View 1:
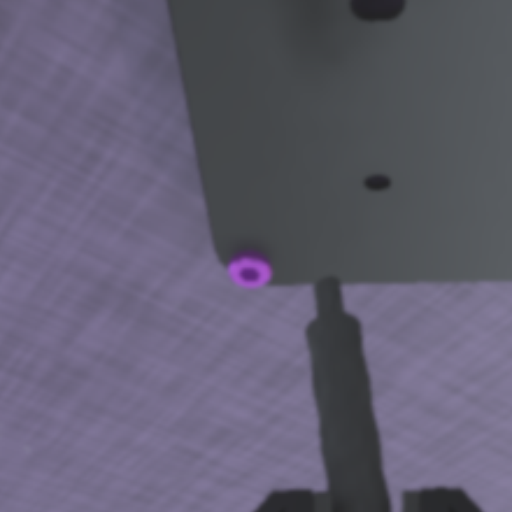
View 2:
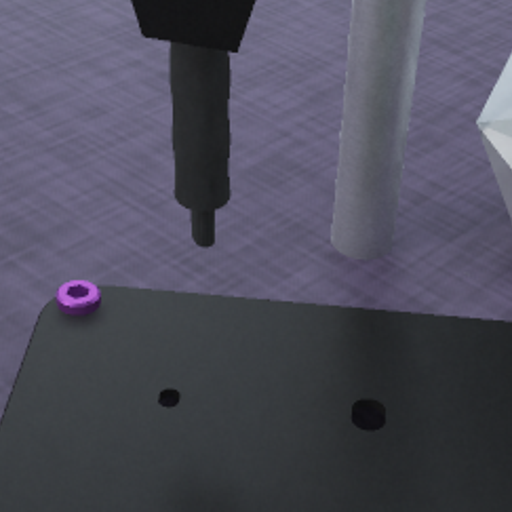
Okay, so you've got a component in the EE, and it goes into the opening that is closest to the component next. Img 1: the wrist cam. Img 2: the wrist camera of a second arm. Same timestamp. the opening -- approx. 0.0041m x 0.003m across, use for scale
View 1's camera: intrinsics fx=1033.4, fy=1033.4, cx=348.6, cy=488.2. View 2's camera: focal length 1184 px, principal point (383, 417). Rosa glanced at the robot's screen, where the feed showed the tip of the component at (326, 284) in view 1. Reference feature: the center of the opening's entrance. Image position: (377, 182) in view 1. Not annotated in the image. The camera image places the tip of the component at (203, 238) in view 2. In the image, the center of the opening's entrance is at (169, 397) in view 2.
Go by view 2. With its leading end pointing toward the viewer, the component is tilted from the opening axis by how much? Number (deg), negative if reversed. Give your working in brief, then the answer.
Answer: Leading end at (203, 238)
20 mm back along its center line: (200, 116)
If it were straight, that would be at (204, 106)
The difference has a component of 9.1 px toward the viewer
At about 3.89 px/mm, that's 9.1 / 3.89 = 2.3 mm
Its back end leans asin(2.3 / 20) = 7° that way, so its leading end points away from the viewer
Answer: -7
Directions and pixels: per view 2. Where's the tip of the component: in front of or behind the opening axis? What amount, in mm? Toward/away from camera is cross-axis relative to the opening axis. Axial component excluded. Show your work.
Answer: View 2: leading end at (203, 238), opening at (169, 397)
View 1: leading end at (326, 284), opening at (377, 182)
Let g be the gap along the axis, d the offset away from view 2's camera, and s the offset to the right in view 2
s ≈ 4.9 mm
In view 2 it looks 21.9 mm out along the axis: 0.75 g + 0.67 d - 0.01 s = 21.9
In view 1 it looks -7.2 mm across the axis (right is positive): -0.99 d - 0.11 s = -7.2
Solving: g = 23.3 mm, d = 6.7 mm
Answer: 6.7 mm behind
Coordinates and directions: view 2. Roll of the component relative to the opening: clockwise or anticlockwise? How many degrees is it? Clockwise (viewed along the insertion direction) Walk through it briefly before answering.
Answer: Across its leading end, its midline runs from (194, 241) to (212, 236)
Matched to the opening, that would run from (193, 238) to (213, 239)
So it's rolled about 30° anticlockwise
Answer: 30° anticlockwise
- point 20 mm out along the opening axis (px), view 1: (380, 284)
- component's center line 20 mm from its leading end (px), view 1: (344, 405)
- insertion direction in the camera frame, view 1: [-0.01, -0.86, 0.51]
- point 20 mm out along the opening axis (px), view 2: (167, 287)
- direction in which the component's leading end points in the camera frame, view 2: [-0.10, 0.65, 0.75]
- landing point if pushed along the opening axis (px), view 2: (202, 368)
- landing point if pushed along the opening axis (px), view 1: (327, 162)
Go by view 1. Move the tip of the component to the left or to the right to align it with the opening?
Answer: right
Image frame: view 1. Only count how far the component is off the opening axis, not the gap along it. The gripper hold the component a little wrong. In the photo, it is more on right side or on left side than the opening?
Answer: Left side
